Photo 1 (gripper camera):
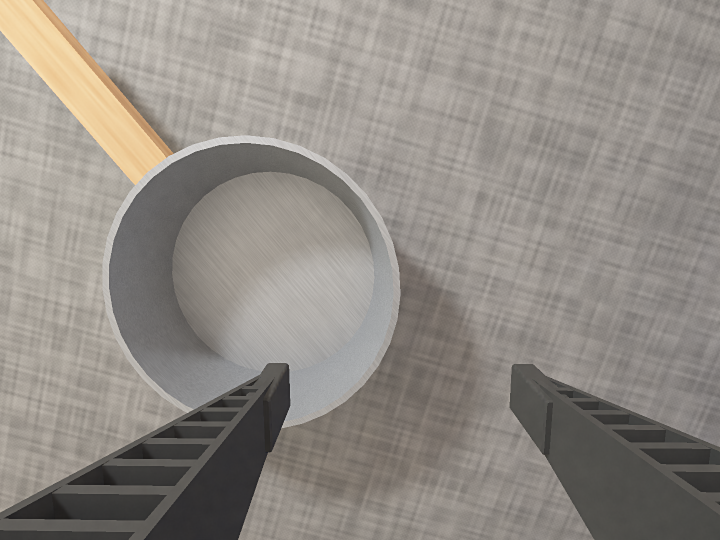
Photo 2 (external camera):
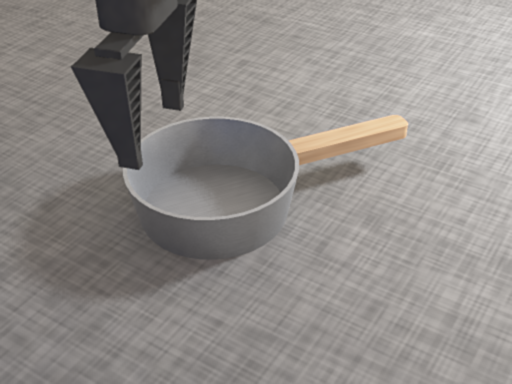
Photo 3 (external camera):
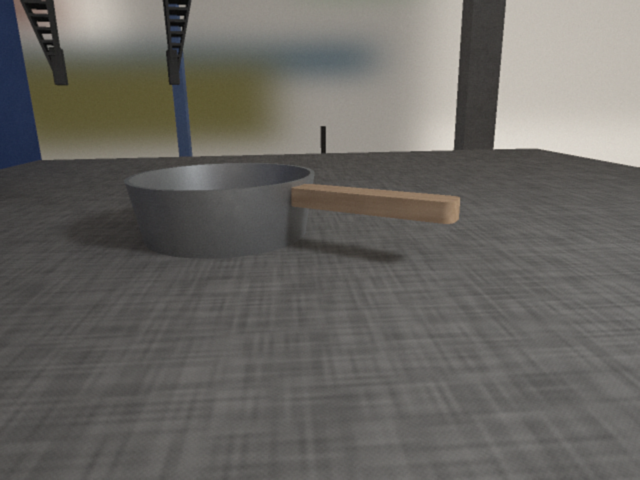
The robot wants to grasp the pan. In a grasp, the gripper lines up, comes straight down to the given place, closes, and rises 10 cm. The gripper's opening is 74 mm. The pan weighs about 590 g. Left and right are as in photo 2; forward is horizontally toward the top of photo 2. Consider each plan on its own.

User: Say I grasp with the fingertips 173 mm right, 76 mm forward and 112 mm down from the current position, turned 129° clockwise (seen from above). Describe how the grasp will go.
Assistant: A finger hits the pan on the way in.

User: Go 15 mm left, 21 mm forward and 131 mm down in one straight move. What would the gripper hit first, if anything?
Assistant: The pan

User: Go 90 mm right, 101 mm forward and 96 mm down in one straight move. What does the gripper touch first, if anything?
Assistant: The pan

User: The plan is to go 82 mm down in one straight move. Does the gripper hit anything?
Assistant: No.

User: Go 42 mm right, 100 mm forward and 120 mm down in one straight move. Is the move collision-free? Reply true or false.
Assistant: false
